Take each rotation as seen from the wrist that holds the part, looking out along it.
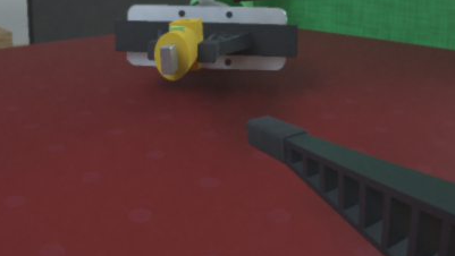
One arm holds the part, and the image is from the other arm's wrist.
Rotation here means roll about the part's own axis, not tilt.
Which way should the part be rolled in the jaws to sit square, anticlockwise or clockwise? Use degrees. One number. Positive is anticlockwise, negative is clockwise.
4
